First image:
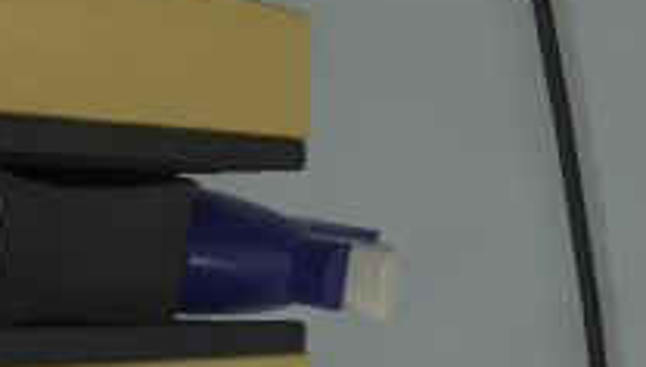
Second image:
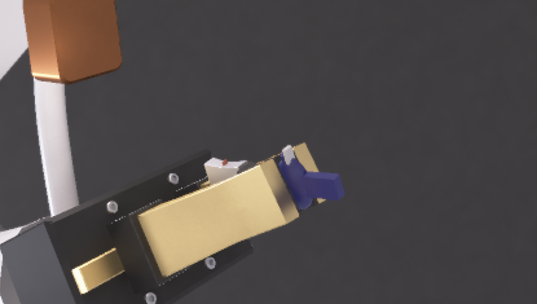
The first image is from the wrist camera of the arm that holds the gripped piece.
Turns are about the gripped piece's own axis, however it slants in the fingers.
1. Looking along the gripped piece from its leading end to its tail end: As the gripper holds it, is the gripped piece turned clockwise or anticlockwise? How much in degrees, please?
9° anticlockwise
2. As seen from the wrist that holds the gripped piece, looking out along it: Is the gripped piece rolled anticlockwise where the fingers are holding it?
No
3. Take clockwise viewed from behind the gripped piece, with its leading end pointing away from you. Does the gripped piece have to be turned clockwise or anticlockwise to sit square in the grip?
Anticlockwise
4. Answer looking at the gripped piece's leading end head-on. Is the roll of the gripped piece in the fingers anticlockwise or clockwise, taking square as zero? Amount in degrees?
9° anticlockwise
